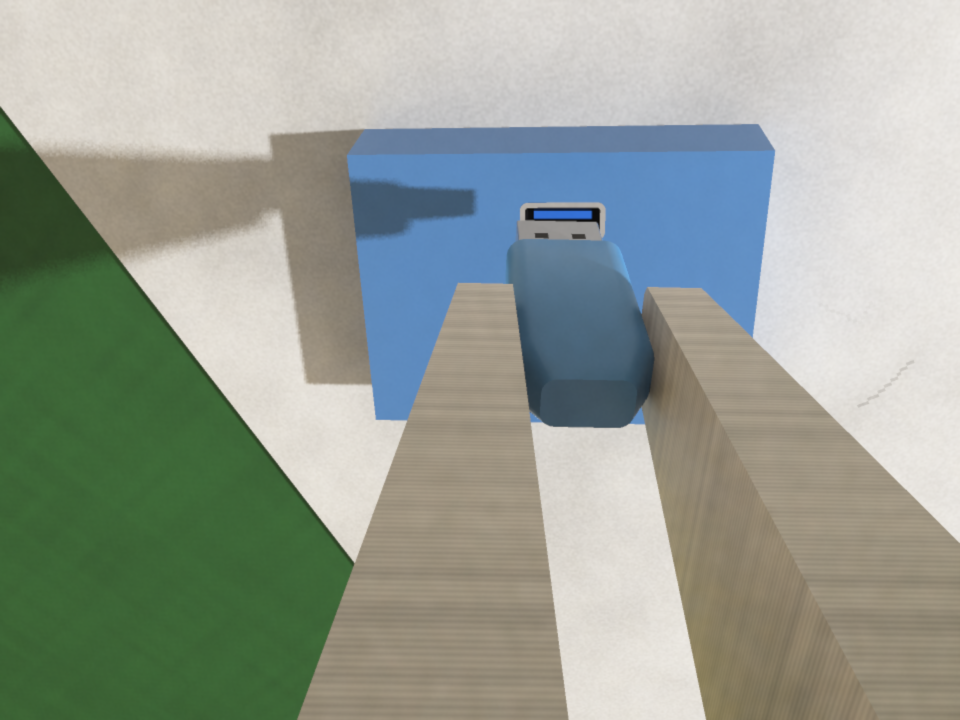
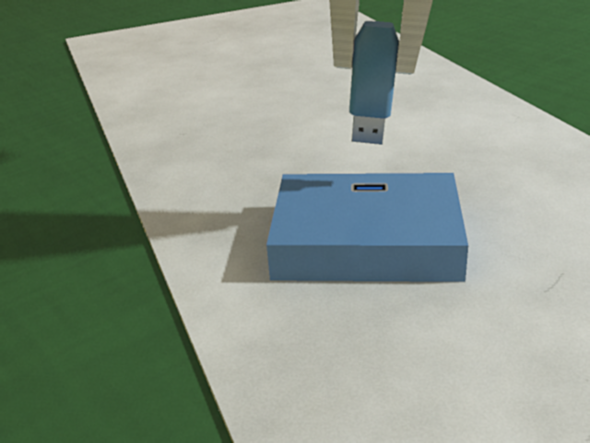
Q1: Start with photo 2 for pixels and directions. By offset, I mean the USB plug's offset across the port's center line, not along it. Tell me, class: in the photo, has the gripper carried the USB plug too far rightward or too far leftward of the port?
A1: It has carried it too far leftward.

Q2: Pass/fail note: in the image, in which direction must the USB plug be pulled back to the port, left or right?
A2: Right

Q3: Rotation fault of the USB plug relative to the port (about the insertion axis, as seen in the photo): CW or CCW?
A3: CW

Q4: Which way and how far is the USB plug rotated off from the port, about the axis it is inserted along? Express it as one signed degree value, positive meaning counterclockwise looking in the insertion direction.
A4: -4°

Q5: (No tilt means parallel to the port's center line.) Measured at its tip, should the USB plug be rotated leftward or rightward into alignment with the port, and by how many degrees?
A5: Rightward, 5°

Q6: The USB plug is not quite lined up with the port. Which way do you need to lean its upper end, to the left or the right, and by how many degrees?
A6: To the left, 5°

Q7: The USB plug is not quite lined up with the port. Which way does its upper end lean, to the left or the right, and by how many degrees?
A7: To the right, 5°

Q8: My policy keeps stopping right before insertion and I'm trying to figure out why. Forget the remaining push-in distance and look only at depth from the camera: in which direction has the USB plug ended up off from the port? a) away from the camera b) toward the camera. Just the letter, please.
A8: a

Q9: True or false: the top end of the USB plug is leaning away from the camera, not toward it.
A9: False

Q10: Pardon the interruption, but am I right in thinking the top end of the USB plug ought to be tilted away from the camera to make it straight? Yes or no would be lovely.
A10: Yes
